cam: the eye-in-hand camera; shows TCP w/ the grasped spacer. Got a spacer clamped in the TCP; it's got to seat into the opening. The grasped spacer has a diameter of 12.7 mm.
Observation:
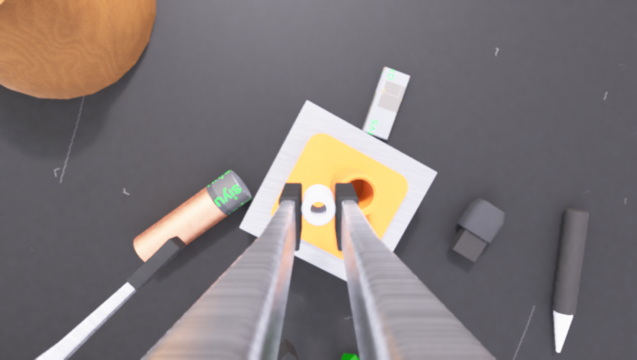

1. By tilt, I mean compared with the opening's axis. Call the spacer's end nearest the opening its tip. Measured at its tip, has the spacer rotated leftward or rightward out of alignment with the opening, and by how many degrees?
Rightward, 4°
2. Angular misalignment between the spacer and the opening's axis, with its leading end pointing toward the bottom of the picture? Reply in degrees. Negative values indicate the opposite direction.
-2
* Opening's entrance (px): [359, 194]
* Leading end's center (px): [318, 199]
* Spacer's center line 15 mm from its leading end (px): [318, 207]
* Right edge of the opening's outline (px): [374, 194]
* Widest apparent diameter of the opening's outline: 31 px
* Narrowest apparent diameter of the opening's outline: 30 px
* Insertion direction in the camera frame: [-0.08, -0.12, 0.99]
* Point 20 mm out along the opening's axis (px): [367, 202]
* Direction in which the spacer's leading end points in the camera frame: [0.00, -0.16, 0.99]
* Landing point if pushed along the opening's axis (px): [316, 195]
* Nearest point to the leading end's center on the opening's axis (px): [363, 199]
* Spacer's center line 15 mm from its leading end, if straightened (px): [321, 206]
